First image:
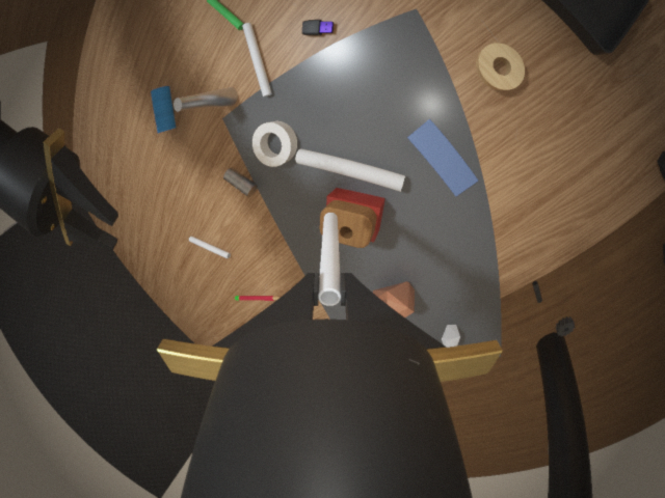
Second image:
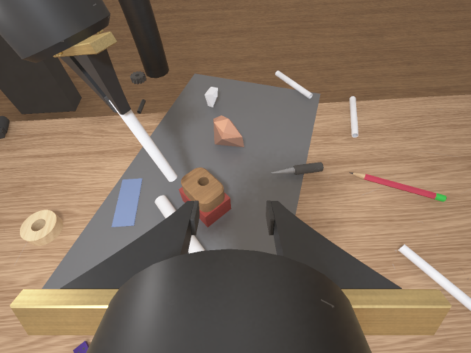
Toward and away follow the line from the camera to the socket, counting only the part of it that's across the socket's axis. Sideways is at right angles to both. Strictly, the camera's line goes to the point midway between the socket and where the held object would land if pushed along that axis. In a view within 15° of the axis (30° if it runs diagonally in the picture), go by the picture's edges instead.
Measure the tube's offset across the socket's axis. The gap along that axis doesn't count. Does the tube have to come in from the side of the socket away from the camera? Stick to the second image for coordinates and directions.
No

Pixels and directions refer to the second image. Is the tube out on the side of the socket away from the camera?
No

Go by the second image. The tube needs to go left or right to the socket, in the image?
Right

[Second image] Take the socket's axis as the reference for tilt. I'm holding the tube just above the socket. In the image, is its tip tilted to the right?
Yes

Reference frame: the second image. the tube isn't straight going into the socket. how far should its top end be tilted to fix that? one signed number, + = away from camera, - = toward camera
-16°

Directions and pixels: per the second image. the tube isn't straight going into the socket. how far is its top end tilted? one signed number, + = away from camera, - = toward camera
+16°

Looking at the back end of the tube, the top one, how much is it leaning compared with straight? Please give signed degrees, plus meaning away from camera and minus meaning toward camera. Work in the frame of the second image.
+16°
